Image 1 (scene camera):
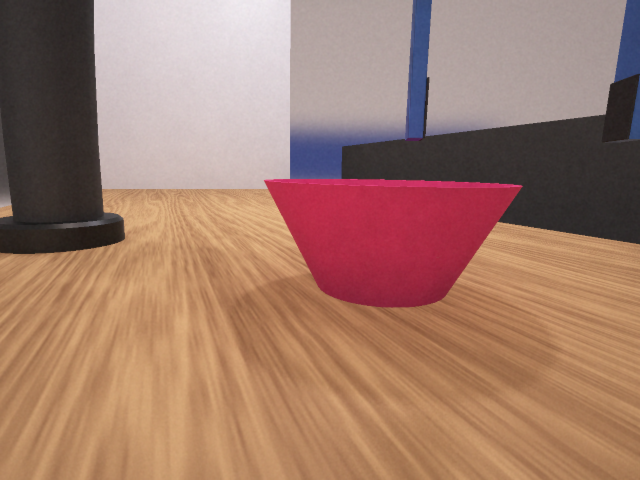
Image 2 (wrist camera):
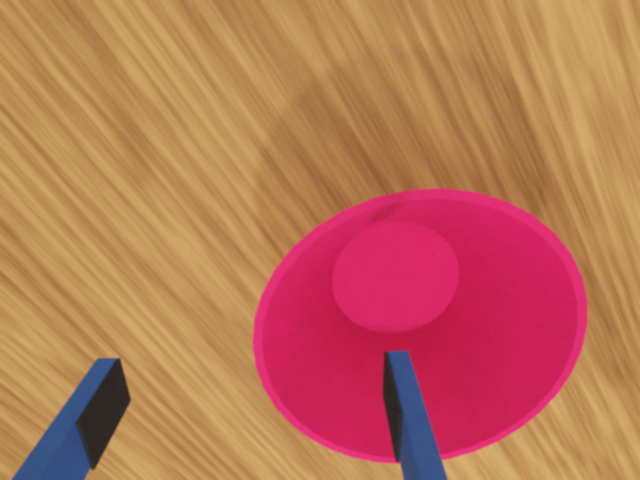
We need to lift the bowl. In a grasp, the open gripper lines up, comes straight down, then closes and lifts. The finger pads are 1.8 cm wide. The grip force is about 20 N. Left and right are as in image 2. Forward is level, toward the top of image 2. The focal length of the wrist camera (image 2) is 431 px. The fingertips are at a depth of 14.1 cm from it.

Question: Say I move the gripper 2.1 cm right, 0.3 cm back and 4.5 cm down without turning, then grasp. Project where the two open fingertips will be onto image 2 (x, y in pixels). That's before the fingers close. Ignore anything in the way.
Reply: [219, 311] and [417, 306]

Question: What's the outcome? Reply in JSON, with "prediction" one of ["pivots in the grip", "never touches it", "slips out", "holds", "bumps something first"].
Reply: {"prediction": "pivots in the grip"}
